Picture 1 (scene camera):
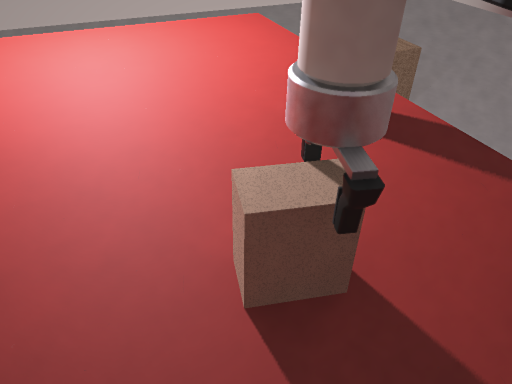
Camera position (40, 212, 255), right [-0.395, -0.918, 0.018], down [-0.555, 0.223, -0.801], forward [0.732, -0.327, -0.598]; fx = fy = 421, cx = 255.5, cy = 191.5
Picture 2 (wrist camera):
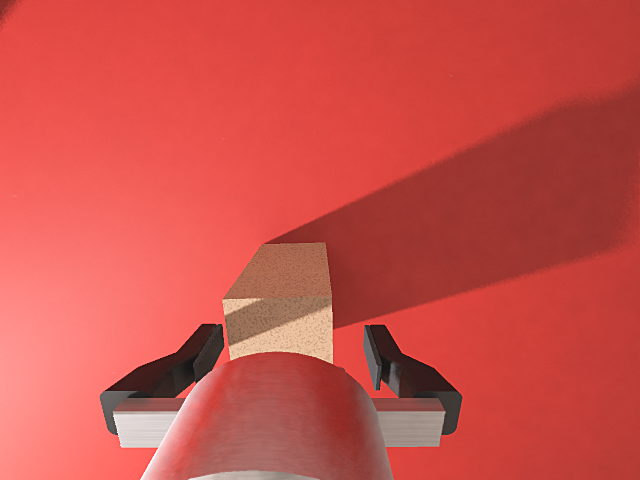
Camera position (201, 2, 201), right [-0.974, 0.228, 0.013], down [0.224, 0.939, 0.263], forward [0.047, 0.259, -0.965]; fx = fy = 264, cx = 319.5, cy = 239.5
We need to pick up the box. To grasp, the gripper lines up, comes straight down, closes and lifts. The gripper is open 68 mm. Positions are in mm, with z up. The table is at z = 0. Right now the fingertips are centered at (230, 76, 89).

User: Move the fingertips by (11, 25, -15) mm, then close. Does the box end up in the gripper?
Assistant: Yes.

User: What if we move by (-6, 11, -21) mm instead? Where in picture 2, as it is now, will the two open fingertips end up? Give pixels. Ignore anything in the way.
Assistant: (253, 326) and (371, 327)

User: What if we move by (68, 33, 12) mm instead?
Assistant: (104, 434) and (244, 434)
